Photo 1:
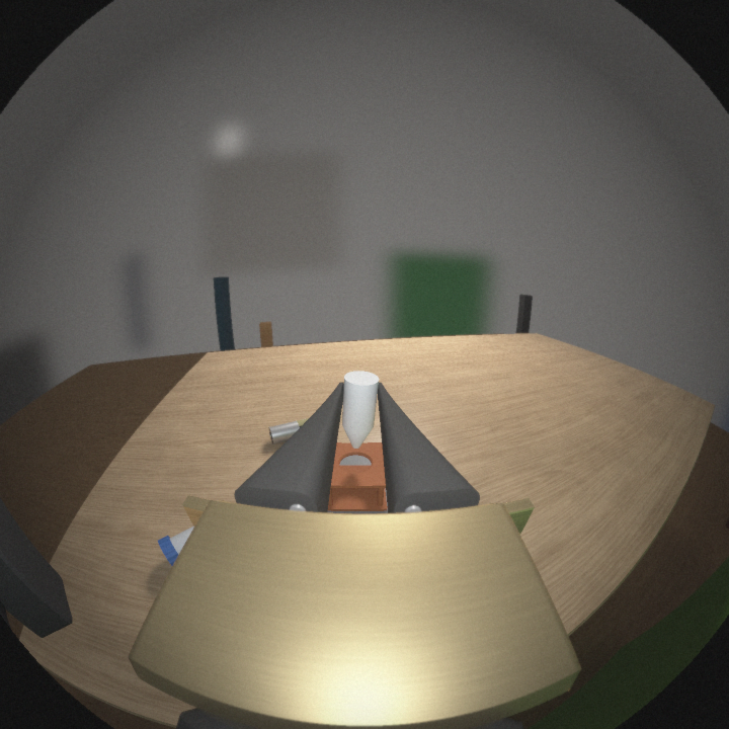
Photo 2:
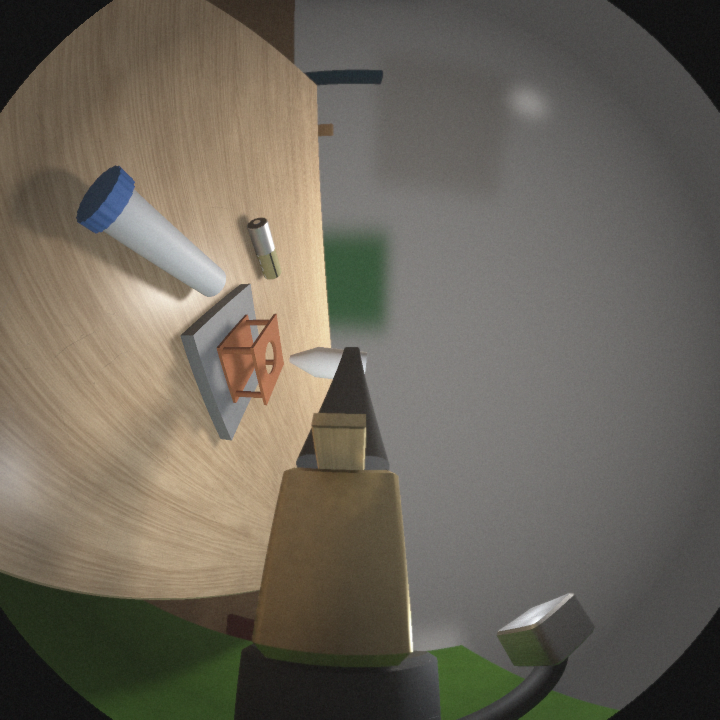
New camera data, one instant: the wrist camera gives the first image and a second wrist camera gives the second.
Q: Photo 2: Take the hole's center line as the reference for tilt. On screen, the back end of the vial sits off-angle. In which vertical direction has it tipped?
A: Down
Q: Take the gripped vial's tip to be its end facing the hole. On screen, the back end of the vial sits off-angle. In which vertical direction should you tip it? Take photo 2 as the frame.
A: Up
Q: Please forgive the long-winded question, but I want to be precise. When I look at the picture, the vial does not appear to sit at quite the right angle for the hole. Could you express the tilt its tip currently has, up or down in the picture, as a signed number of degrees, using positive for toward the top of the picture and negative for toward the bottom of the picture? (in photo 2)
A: +5.4°
